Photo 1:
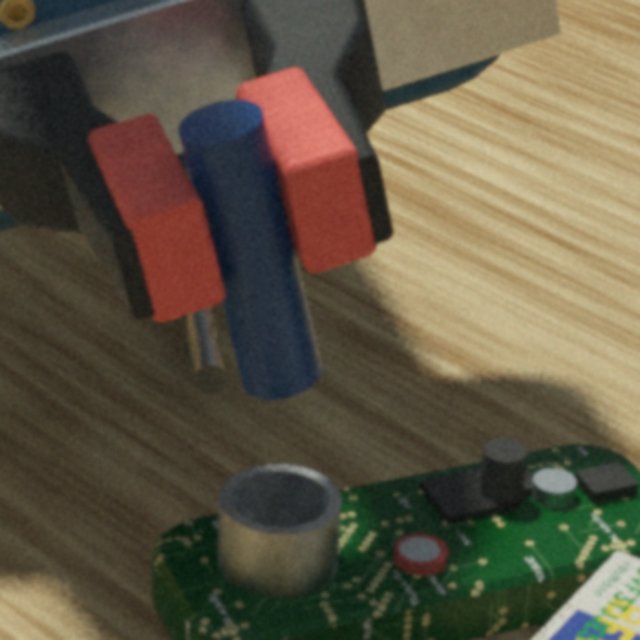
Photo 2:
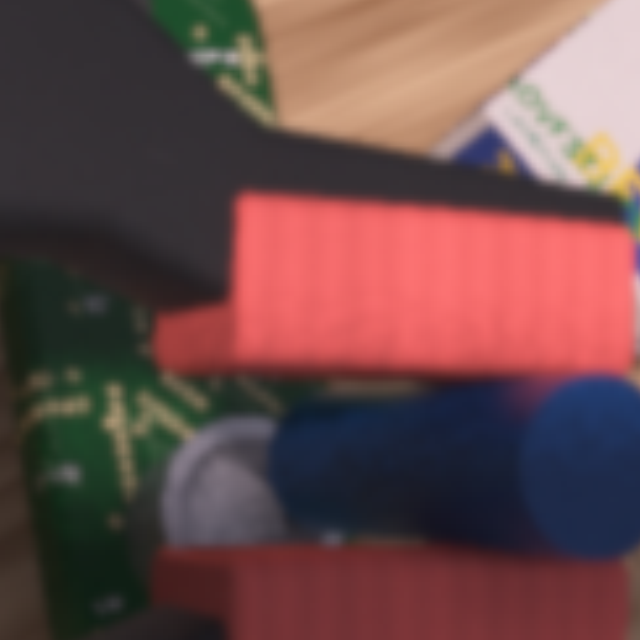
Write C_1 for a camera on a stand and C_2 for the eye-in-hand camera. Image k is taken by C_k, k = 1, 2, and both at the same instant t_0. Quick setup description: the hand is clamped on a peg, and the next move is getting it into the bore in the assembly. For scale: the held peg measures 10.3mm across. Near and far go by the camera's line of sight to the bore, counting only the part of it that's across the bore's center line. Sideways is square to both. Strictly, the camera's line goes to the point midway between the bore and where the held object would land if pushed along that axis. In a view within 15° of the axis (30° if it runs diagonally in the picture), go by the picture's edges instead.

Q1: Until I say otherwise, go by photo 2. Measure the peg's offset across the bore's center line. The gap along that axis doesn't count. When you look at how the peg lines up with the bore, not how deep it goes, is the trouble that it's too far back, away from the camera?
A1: No
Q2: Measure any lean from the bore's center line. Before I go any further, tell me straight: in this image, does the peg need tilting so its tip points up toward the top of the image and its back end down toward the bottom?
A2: No
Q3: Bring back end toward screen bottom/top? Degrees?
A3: Toward screen top, 12°
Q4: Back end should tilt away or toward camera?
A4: away
